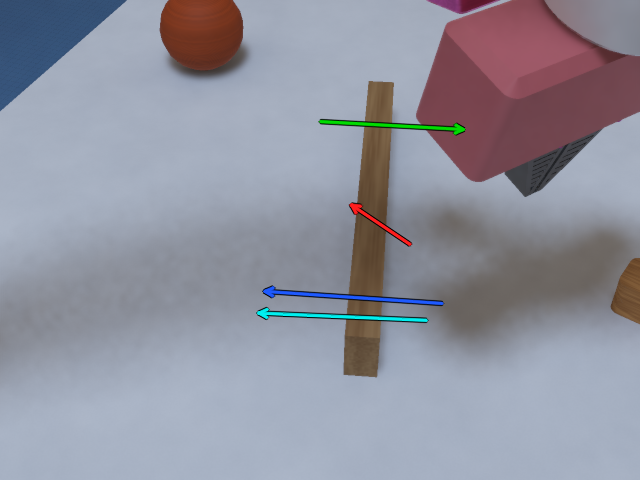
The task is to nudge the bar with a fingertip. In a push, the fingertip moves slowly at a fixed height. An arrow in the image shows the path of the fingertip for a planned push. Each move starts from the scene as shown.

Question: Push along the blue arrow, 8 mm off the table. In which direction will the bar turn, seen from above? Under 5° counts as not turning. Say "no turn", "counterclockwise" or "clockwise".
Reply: clockwise

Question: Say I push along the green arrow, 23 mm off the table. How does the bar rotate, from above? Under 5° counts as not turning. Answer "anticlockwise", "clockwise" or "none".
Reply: clockwise
